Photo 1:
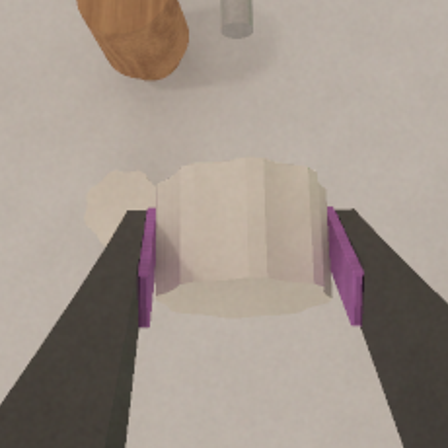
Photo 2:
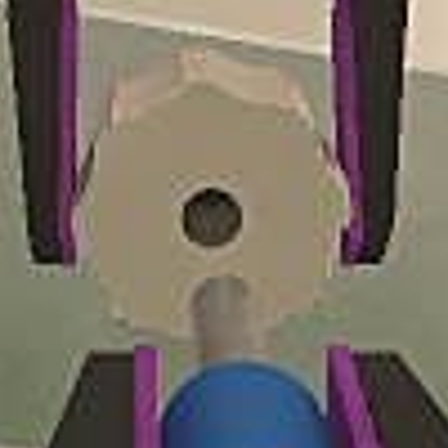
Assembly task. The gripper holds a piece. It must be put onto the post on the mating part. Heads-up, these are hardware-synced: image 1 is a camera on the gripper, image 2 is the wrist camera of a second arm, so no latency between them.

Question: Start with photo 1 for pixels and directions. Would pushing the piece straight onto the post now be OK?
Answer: Yes. It's lined up and straight, so slide it straight on.
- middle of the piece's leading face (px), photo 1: (241, 187)
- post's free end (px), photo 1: (237, 30)
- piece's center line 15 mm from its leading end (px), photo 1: (243, 277)
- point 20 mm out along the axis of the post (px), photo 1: (239, 135)
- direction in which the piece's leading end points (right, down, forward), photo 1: [-0.01, -0.93, 0.37]
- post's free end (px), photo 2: (223, 307)
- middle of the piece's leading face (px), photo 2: (211, 218)
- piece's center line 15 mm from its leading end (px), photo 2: (206, 182)
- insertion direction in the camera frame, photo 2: [0.00, 0.22, -0.98]
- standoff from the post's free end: 29.5 mm
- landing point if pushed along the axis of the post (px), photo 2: (223, 307)
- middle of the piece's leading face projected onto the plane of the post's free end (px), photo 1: (237, 30)
